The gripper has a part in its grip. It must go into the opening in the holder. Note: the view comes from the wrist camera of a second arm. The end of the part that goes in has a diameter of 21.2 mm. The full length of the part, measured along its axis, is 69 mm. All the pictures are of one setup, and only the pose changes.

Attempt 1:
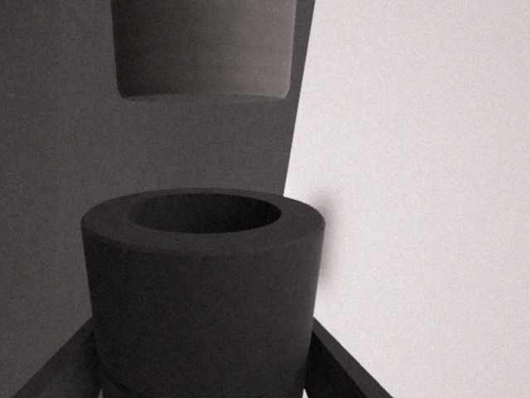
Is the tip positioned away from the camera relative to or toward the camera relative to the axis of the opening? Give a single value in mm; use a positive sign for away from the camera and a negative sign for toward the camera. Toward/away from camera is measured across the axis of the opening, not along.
0
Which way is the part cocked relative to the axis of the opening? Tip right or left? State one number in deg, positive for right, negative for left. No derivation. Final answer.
0
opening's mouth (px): x=203, y=209
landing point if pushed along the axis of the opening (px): x=203, y=209
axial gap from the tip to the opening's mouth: 14 mm

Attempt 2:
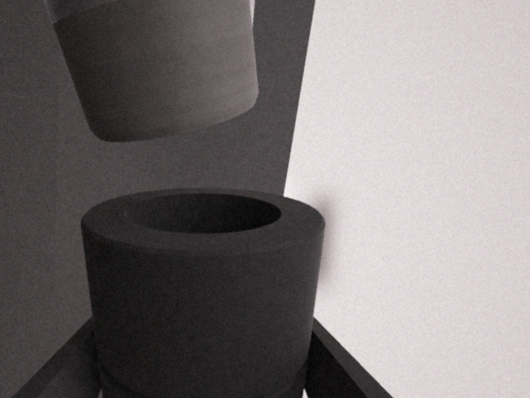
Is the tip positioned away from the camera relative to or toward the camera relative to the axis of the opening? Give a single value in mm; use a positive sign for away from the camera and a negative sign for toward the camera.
-1
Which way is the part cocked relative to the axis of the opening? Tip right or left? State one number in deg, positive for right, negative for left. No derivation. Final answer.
11
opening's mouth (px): x=203, y=209
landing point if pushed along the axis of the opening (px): x=177, y=210
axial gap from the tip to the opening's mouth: 12 mm

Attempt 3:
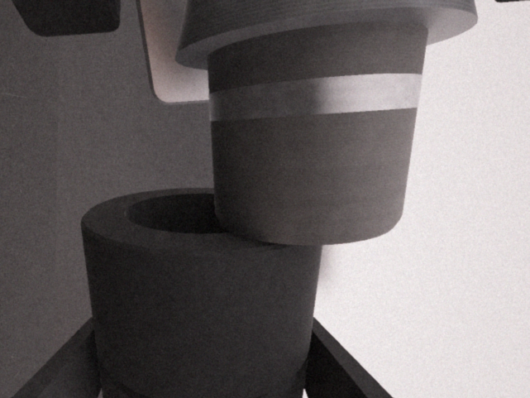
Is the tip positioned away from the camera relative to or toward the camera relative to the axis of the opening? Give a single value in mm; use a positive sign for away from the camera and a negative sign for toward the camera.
-5
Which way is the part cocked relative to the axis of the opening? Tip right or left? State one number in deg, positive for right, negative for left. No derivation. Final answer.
4
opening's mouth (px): x=203, y=209
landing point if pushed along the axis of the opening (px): x=301, y=222
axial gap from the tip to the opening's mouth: 1 mm

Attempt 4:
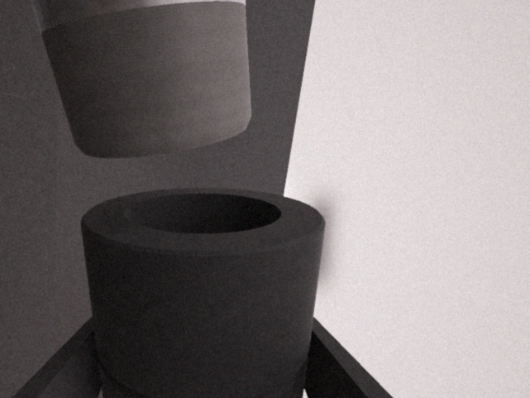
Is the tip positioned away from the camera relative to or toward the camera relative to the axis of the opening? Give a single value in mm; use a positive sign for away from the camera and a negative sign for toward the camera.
-3
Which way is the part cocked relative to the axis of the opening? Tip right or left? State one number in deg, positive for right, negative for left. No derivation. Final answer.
8
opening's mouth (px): x=203, y=209
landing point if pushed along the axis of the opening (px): x=168, y=214
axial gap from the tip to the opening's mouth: 10 mm

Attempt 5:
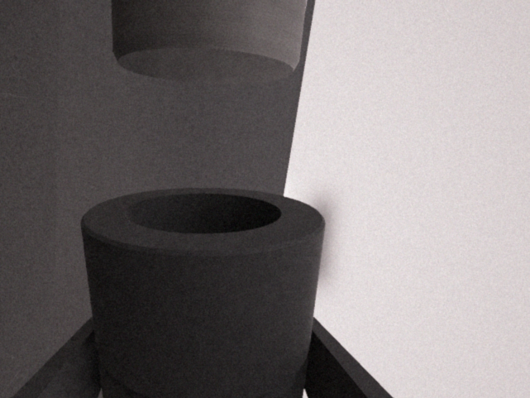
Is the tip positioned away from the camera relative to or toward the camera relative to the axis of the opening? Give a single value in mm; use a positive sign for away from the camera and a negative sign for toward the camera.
-2
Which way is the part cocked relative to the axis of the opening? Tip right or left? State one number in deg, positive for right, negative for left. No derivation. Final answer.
-3
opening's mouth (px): x=203, y=209
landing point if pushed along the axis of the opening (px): x=205, y=213
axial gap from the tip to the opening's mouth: 17 mm
